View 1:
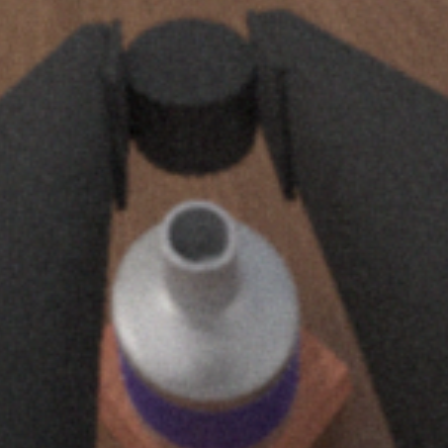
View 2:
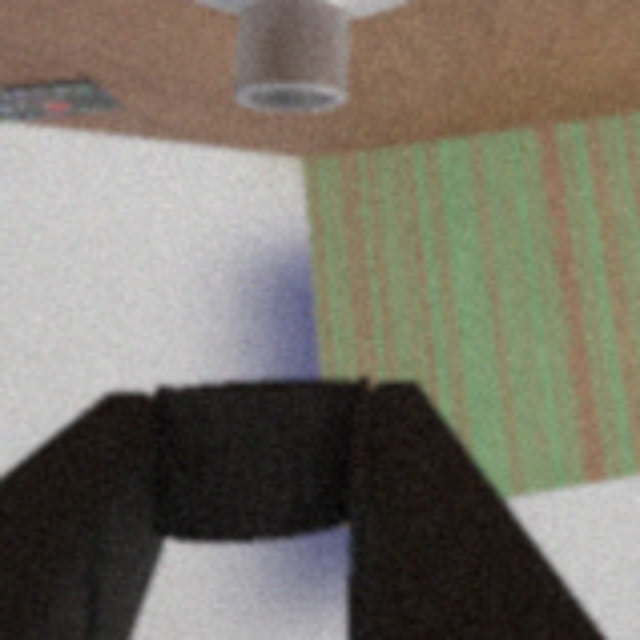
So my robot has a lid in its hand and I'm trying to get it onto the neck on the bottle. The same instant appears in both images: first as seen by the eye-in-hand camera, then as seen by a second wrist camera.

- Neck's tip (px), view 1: (198, 233)
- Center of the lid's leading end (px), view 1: (193, 126)
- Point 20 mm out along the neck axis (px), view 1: (191, 151)
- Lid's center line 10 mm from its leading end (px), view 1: (189, 73)
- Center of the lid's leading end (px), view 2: (263, 384)
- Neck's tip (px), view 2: (289, 99)
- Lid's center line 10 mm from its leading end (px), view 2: (257, 490)
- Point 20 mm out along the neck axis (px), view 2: (279, 266)
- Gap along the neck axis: 32.6 mm
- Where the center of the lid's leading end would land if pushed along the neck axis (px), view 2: (282, 86)
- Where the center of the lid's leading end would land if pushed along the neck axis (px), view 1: (204, 269)

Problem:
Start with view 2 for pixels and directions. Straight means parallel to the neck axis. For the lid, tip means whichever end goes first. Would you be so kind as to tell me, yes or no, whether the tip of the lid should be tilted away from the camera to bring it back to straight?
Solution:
Yes

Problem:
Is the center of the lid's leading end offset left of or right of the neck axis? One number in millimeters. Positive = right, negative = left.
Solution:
-1.0

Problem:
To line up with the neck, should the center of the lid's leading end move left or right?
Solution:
Right

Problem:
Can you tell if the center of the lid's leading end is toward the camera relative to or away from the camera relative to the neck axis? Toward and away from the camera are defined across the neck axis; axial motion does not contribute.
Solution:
Toward

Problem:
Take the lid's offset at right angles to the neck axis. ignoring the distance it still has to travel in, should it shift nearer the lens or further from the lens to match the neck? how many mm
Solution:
further from the lens, 6.7 mm
